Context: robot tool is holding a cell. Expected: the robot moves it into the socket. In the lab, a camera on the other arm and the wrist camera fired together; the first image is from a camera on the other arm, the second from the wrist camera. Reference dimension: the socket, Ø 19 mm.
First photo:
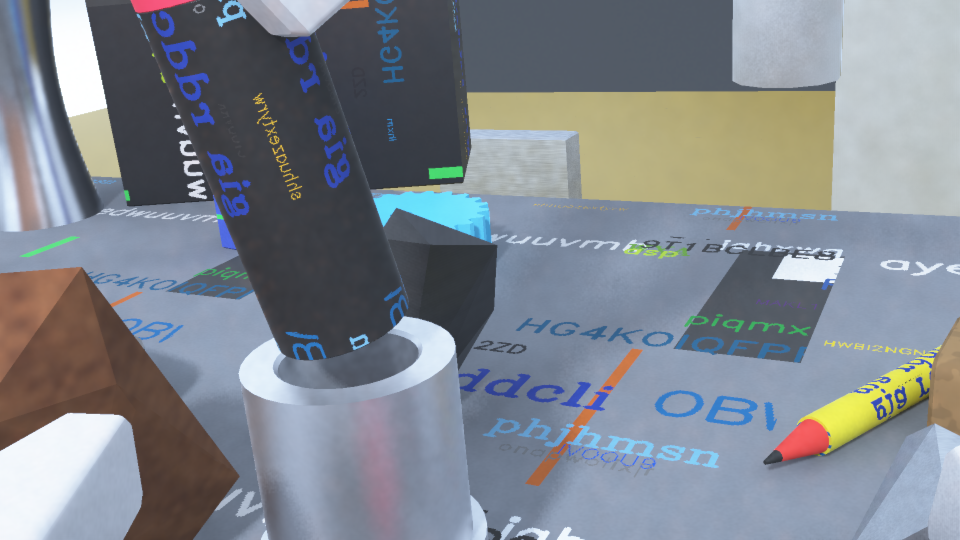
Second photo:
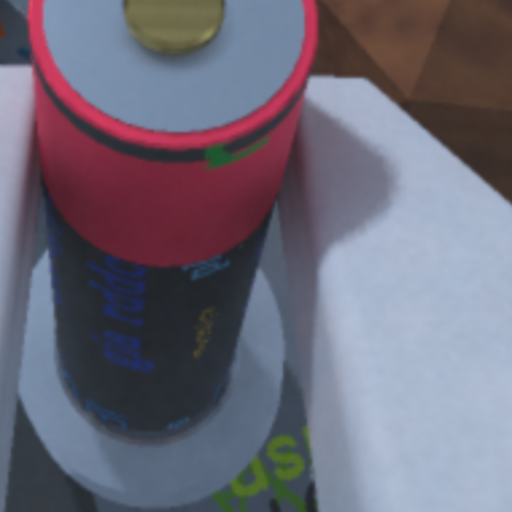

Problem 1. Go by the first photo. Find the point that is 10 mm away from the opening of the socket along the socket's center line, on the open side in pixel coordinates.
(338, 286)
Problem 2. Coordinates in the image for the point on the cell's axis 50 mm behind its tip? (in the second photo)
(164, 119)
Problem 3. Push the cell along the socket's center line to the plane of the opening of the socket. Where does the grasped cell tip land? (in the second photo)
(146, 342)
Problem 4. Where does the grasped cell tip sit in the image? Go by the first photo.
(344, 323)
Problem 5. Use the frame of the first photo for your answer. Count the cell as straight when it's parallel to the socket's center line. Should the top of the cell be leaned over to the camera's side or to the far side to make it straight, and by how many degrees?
To the far side, 4.3 degrees.
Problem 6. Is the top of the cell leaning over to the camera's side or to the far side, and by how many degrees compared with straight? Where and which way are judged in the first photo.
To the camera's side, 4.3 degrees.
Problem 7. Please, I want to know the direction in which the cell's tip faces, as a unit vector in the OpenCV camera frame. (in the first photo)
[0.27, 0.87, 0.42]
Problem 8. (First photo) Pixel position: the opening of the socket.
(348, 355)
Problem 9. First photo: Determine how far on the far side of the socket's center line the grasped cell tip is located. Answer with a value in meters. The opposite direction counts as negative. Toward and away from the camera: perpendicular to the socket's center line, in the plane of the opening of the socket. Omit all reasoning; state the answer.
-0.0001
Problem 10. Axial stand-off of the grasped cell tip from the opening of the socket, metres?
0.0047 m
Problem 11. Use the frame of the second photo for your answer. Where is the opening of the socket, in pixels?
(147, 342)
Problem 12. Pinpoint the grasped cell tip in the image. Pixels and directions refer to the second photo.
(145, 338)
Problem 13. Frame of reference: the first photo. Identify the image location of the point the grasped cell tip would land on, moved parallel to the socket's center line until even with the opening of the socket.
(348, 355)
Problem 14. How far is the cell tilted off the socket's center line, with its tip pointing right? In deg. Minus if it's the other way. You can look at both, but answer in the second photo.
-2.9
